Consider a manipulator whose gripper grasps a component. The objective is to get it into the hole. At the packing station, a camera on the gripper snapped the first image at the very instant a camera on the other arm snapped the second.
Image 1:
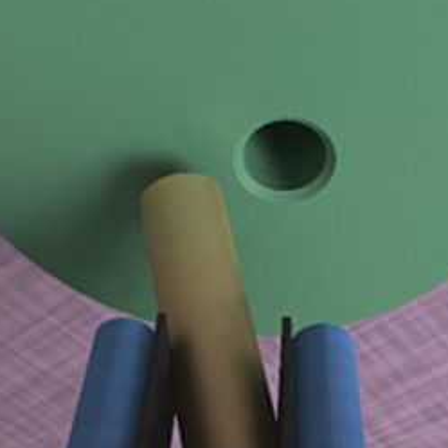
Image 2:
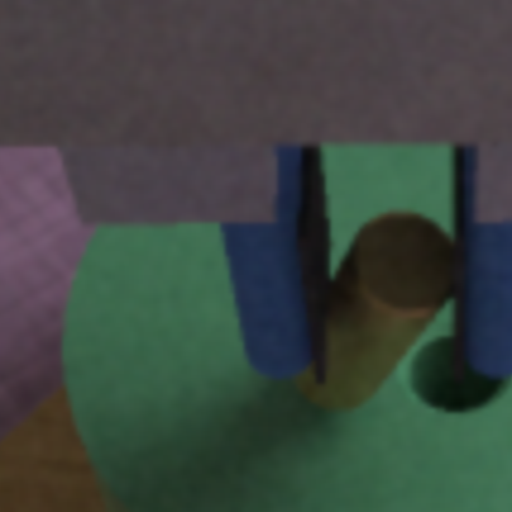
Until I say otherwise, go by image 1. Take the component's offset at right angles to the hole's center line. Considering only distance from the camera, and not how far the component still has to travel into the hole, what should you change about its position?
Move it closer to the camera
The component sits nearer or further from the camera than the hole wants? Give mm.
Further, 4.5 mm.
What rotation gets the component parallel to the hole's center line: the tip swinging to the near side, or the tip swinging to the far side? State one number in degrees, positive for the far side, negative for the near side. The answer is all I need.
19
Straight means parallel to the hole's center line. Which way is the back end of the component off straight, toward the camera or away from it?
Away from the camera, by 19°.
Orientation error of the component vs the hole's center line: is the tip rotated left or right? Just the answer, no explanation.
left
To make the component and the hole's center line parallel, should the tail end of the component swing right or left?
left
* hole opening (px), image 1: (284, 161)
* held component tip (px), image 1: (179, 194)
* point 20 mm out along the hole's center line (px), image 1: (285, 243)
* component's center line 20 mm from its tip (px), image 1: (203, 309)
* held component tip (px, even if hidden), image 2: (336, 367)
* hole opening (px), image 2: (455, 367)
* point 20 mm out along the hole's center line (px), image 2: (455, 276)
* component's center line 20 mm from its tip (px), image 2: (365, 323)
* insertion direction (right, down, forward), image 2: [0.01, 0.51, 0.86]
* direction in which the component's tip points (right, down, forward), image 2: [-0.23, 0.19, 0.95]
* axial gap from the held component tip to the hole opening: 4.8 mm
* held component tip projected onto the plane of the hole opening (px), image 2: (338, 387)
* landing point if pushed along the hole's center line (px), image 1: (182, 177)
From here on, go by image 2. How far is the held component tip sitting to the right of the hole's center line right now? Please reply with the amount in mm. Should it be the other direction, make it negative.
-16.1
